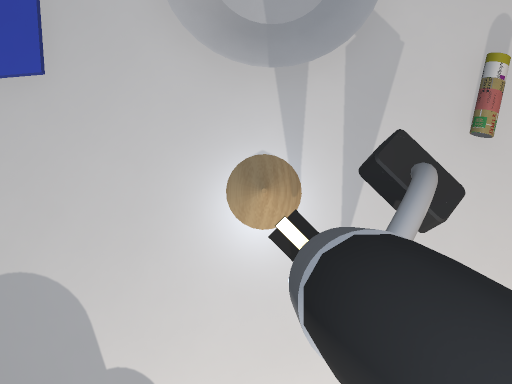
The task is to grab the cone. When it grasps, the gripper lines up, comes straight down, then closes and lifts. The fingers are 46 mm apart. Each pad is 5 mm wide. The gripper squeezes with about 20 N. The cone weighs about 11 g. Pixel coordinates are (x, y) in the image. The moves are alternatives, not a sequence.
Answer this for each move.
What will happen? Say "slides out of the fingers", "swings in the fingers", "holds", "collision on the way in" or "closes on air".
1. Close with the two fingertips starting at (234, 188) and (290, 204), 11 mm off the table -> slides out of the fingers
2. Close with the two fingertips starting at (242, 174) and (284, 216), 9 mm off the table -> slides out of the fingers
